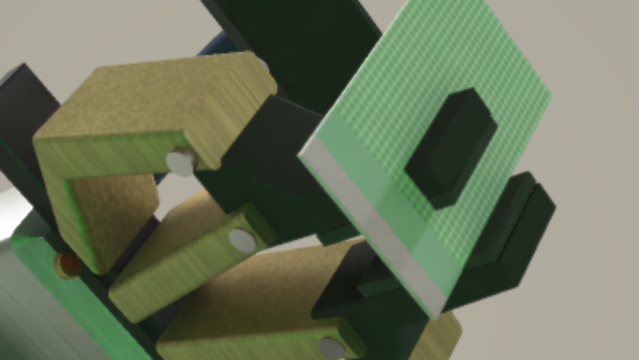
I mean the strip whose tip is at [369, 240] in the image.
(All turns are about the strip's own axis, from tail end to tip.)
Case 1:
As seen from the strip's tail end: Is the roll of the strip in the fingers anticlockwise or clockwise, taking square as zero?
clockwise
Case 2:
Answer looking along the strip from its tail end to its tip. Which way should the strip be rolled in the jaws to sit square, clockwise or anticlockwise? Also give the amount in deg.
anticlockwise, 2°
